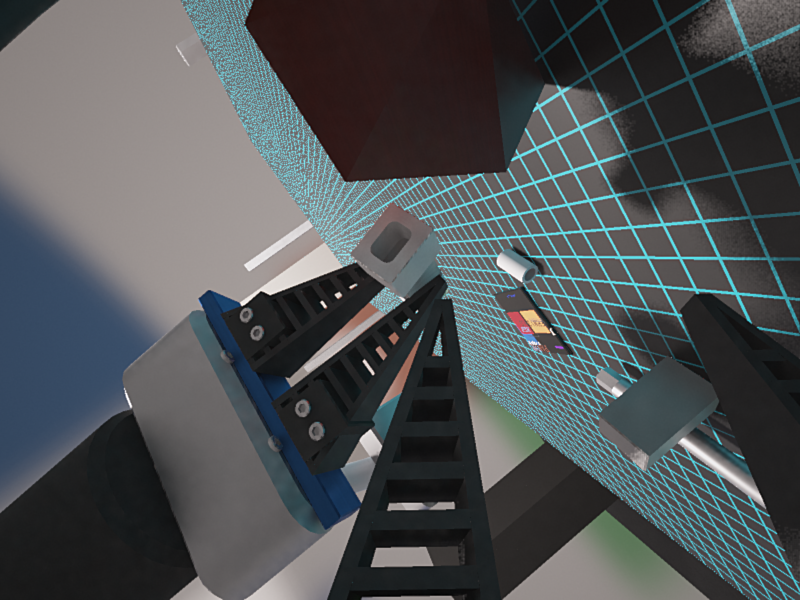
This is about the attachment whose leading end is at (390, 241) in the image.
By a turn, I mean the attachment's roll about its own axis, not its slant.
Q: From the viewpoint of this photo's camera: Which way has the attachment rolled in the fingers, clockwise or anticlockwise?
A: Anticlockwise
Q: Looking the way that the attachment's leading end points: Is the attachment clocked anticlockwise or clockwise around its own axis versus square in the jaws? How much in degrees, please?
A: Clockwise, 13°
